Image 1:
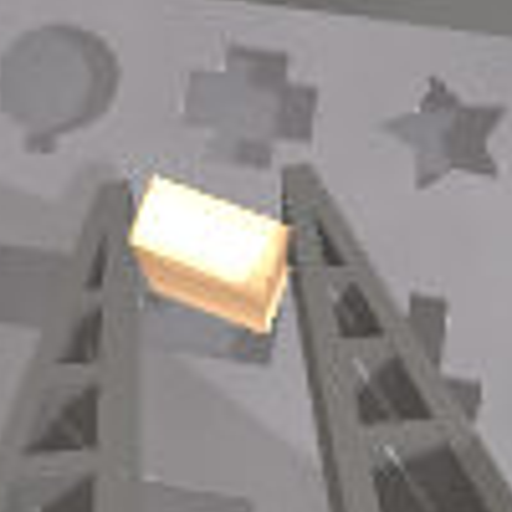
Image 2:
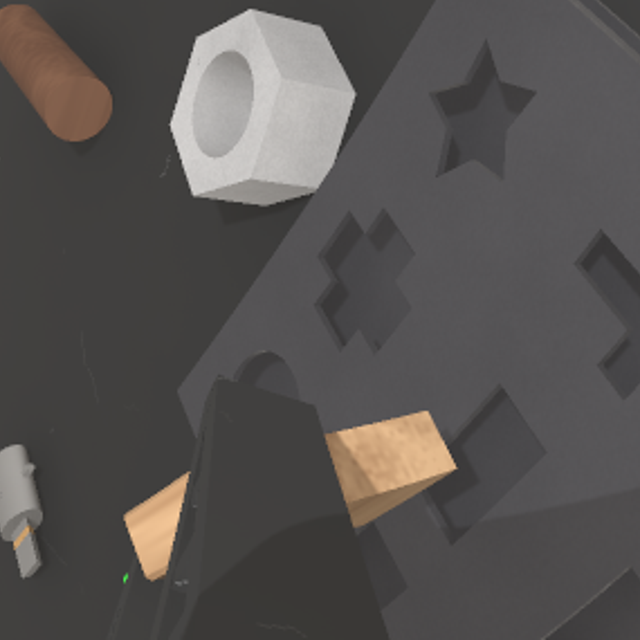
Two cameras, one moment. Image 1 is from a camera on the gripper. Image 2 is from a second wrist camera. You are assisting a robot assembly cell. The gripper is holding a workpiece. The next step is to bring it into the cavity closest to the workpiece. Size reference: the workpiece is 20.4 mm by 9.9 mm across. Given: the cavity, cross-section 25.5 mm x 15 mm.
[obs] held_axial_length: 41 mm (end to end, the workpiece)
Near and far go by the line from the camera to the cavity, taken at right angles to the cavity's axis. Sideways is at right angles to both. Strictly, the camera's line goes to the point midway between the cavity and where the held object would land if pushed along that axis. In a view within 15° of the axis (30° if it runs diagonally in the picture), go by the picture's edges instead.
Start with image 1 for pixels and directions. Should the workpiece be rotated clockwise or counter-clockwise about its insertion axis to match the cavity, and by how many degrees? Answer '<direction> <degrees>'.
counter-clockwise 12
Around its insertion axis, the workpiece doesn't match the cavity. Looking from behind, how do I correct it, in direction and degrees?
Counter-clockwise by 12°
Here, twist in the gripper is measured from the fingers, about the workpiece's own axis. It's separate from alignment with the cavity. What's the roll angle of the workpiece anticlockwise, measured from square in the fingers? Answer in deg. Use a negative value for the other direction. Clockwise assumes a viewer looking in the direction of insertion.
-27
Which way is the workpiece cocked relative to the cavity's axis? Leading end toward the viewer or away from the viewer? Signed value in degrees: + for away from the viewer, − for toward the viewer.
9
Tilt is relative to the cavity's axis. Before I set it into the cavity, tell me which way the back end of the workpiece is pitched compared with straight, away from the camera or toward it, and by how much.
Toward the camera by 9°
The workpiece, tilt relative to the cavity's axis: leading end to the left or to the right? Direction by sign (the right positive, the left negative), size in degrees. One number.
1
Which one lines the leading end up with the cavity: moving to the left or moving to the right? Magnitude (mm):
3 mm left
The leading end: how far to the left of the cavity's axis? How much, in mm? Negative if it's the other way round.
-3
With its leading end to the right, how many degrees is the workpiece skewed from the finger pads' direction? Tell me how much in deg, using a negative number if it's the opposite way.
1
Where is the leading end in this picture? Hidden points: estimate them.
[220, 285]
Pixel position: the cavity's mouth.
[208, 316]
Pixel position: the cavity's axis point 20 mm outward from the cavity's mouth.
[204, 279]
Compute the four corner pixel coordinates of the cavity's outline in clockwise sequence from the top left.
[148, 267], [283, 288], [270, 367], [132, 343]
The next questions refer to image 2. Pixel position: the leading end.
[398, 469]
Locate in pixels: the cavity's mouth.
[475, 466]
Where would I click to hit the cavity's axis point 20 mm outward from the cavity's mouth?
[384, 477]
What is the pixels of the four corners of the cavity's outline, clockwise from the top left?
[499, 382], [547, 452], [451, 546], [412, 477]
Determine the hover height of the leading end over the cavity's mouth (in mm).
19
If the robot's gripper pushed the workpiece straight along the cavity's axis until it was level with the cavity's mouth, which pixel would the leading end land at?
[487, 458]
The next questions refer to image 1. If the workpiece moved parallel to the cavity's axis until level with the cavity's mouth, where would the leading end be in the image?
[222, 320]
